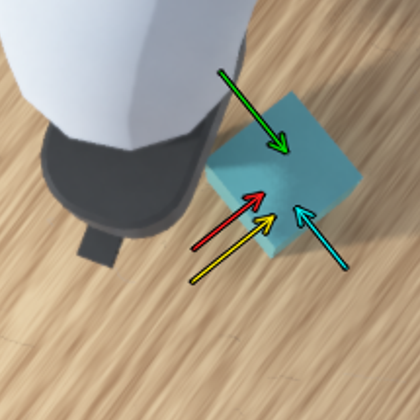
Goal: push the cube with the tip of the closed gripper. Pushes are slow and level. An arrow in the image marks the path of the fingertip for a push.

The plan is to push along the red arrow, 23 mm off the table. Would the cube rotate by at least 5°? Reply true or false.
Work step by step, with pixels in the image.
The push goes from [193, 249] to [262, 194].
In the image, it goes mostly right.
The center of mass is at [280, 178].
The push's line passes through the center of mass.
Pushing right, through the center of mass, slides it with almost no turn.
Answer: false
